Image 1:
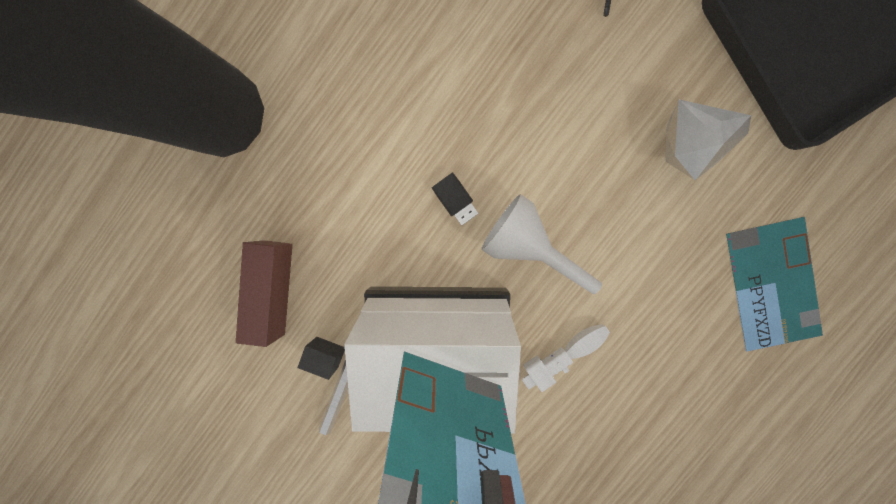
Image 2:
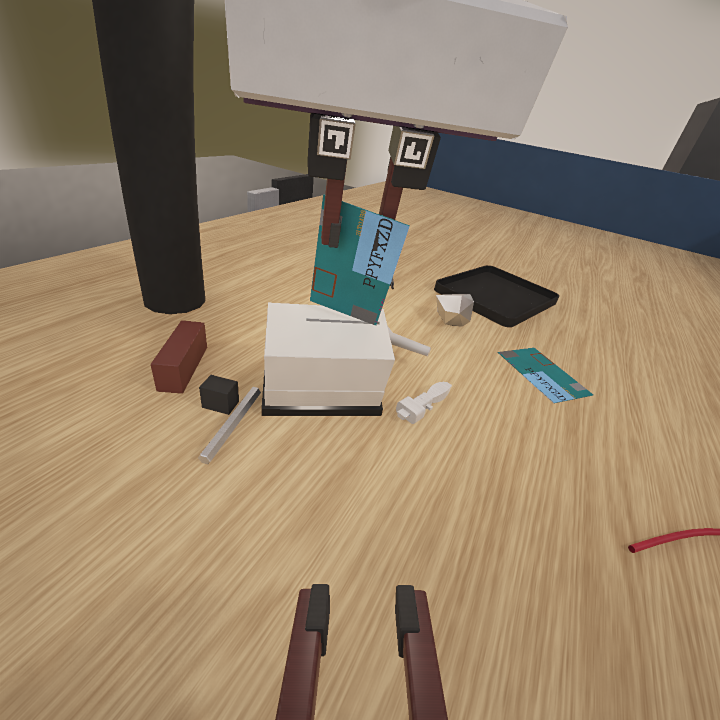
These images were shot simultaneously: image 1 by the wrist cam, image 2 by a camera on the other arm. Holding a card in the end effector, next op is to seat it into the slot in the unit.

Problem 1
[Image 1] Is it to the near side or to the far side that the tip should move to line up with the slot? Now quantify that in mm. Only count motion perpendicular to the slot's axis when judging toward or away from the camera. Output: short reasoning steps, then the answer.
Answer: Image 1: tip at [453, 369], slot at [454, 375]
Image 2: tip at [343, 313], slot at [343, 321]
Let g be the gap along the axis, d the offset away from image 1's camera, and s the offset to the right in image 1
s ≈ -0.5 mm
In image 1 it looks -2.8 mm out along the axis: 0.58 g + 0.81 d = -2.8
In image 2 it looks 5.9 mm out along the axis: 0.74 g - 0.65 d + 0.14 s = 5.9
Solving: g = 3.1 mm, d = -5.7 mm
Answer: Far side, 5.7 mm
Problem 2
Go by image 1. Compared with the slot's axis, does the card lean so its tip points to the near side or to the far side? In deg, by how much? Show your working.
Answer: If it were straight, the card would be seen about 35° from end-on
It's seen about 39° from end-on
Its rear end leans 39 - 35 = 4° to the far side, so its tip points to the near side
Answer: Near side, 4 deg
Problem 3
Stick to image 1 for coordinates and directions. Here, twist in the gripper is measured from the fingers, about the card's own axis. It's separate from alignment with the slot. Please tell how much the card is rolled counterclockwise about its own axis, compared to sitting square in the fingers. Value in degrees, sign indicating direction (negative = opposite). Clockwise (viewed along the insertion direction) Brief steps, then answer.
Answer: Across its tip, its midline runs from [406, 352] to [498, 385]
Square in the fingers, that would run from [403, 369] to [503, 368]
So it's rolled about 24° clockwise
Answer: -24
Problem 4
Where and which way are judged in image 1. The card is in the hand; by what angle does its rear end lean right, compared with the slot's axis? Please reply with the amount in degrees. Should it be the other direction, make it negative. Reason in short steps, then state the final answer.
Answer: Tip at [453, 369]
50 mm back along its center line: [456, 455]
If it were straight, that would be at [453, 447]
The difference has a component of 2.8 px right
At about 2.62 px/mm, that's 2.8 / 2.62 = 1.1 mm
Its rear end leans asin(1.1 / 50) = 1° that way, so its tip points left
Answer: 1
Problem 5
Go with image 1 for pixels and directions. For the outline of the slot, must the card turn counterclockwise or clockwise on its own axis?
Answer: Counterclockwise
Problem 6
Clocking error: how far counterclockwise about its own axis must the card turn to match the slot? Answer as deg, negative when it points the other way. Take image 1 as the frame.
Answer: 24
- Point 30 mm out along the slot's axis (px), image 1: [454, 416]
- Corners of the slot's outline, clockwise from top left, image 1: [400, 372], [508, 373], [507, 377], [401, 376]
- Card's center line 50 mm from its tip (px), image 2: [355, 259]
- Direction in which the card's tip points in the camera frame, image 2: [-0.19, 0.60, 0.77]
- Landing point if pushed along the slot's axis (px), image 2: [342, 316]
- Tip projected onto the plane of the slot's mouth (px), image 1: [453, 365]
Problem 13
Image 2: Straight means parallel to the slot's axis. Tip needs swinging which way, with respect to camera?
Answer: Toward the camera.
